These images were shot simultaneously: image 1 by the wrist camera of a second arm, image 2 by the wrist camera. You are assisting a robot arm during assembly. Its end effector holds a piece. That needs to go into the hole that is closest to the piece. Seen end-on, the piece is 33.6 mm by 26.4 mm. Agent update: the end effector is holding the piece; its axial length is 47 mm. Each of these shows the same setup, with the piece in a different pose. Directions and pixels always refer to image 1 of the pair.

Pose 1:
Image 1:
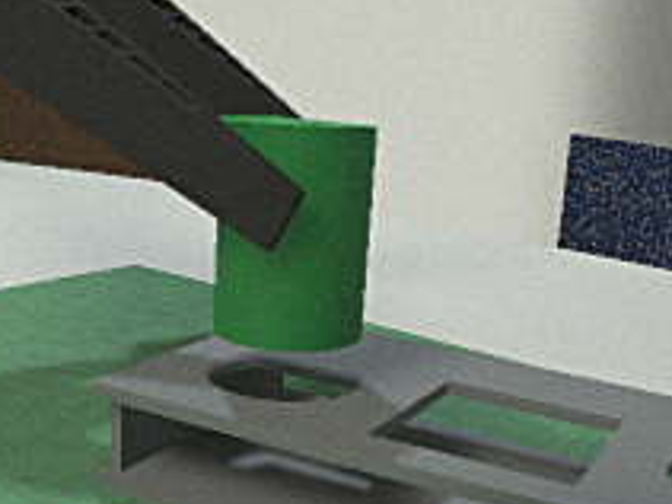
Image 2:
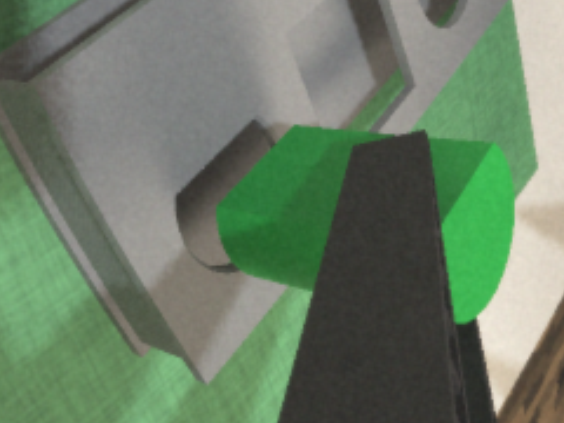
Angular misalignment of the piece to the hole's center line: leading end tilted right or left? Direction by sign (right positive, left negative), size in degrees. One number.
0

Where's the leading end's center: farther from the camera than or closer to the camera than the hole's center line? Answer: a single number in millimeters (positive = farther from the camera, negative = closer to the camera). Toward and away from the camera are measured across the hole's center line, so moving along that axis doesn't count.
0.0

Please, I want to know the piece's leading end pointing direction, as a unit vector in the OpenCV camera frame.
[-0.08, 0.94, 0.32]

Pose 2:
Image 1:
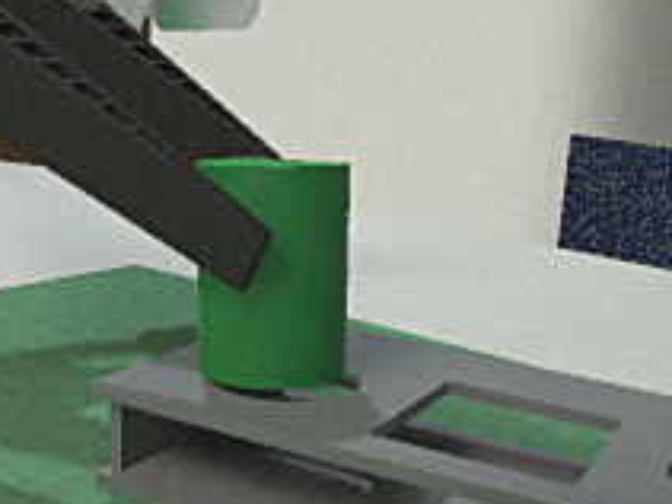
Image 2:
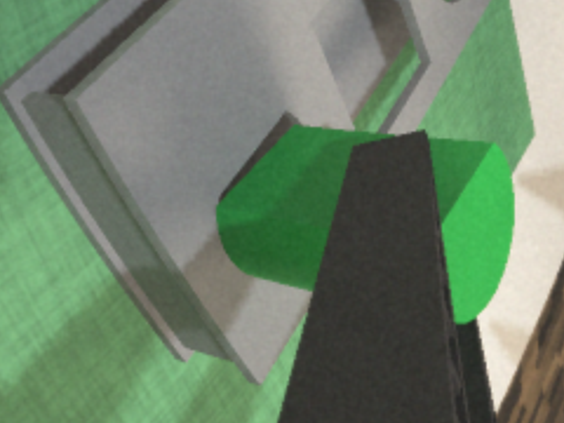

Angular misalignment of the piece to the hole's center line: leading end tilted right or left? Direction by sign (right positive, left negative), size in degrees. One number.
+3

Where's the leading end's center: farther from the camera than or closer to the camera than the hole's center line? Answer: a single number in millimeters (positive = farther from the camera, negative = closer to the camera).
+1.3

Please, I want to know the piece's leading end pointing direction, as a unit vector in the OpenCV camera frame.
[-0.02, 0.96, 0.29]
